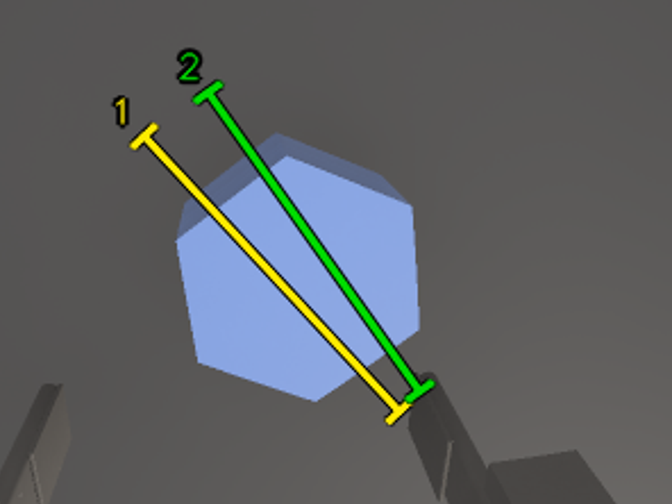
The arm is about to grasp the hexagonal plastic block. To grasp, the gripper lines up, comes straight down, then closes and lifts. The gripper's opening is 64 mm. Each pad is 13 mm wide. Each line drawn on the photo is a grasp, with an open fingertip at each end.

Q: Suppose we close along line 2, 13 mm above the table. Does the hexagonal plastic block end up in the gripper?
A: Yes
